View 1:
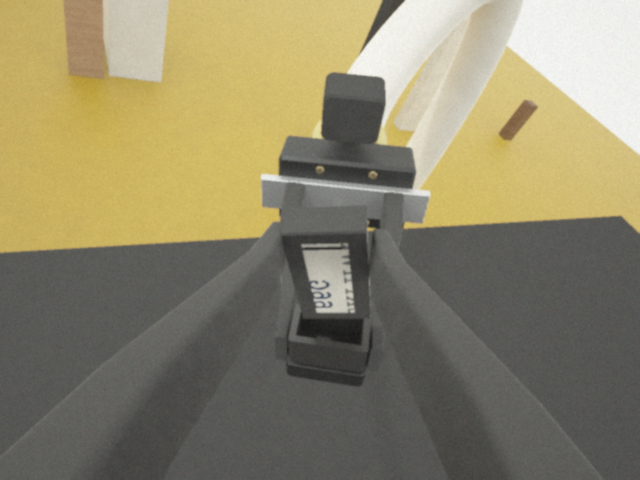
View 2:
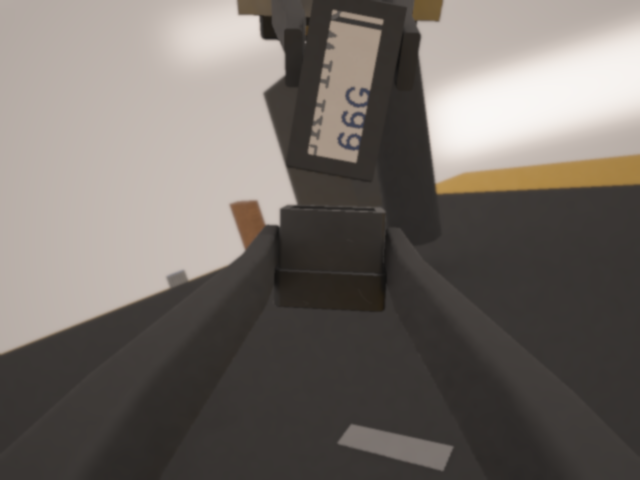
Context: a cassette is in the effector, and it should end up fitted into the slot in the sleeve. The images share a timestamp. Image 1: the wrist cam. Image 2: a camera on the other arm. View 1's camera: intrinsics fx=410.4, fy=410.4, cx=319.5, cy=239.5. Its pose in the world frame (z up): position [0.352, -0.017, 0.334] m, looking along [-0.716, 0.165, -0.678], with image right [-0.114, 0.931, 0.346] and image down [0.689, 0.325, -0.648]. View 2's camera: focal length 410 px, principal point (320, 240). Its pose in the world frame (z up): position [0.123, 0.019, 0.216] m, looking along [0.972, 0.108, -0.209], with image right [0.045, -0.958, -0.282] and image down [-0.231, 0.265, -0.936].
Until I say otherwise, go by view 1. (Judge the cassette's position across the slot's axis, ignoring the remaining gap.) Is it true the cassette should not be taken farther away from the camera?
Yes
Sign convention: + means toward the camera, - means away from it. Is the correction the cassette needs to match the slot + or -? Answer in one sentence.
The correction is +.
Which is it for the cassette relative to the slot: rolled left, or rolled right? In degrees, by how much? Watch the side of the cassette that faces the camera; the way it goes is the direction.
right, 4°
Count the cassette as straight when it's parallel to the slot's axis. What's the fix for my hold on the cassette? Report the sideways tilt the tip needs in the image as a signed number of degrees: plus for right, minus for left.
-9°
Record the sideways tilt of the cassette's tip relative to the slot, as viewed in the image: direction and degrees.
Right, 9°
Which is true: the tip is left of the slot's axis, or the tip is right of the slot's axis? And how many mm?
right, 1.8 mm
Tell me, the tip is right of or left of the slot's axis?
right
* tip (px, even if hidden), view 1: (337, 306)
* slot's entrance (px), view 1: (330, 326)
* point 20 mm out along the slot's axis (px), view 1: (333, 299)
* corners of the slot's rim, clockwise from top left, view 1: (301, 309), (364, 318), (361, 345), (295, 335)
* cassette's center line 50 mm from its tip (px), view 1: (323, 219)
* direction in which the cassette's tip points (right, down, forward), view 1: [0.12, 0.66, 0.74]
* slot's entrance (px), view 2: (333, 208)
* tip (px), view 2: (328, 175)
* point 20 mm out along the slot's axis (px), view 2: (335, 145)
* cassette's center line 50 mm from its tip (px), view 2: (359, 5)
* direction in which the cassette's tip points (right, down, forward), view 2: [-0.18, 0.97, 0.15]
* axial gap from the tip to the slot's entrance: 10.6 mm
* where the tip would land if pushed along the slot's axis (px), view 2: (327, 208)
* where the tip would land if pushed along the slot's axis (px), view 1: (335, 320)
